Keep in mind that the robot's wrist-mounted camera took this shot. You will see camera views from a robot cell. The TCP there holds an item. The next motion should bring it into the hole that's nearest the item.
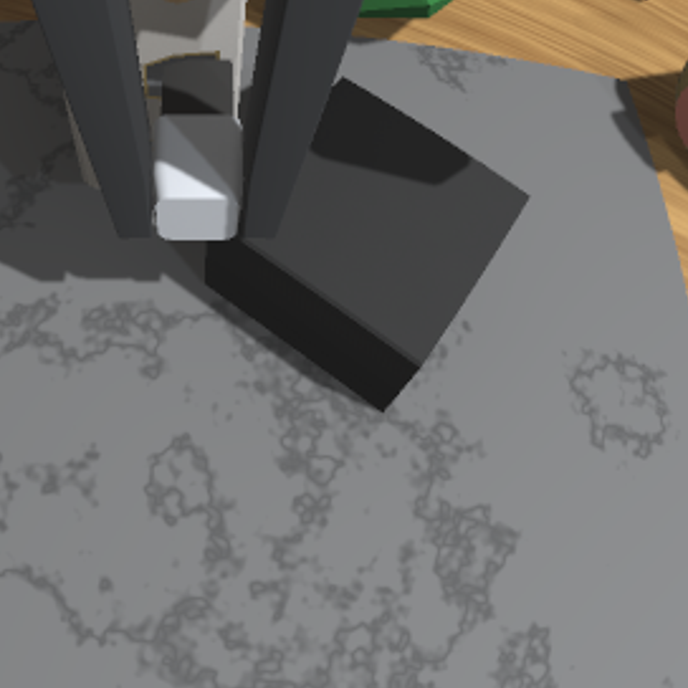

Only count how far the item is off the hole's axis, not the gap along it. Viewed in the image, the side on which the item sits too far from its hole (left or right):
Right
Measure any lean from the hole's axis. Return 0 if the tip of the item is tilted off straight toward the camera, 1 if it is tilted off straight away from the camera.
1
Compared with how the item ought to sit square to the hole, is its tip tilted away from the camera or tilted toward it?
Away from the camera
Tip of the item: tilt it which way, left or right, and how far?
6° to the left
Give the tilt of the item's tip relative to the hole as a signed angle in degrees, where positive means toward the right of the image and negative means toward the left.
+6°
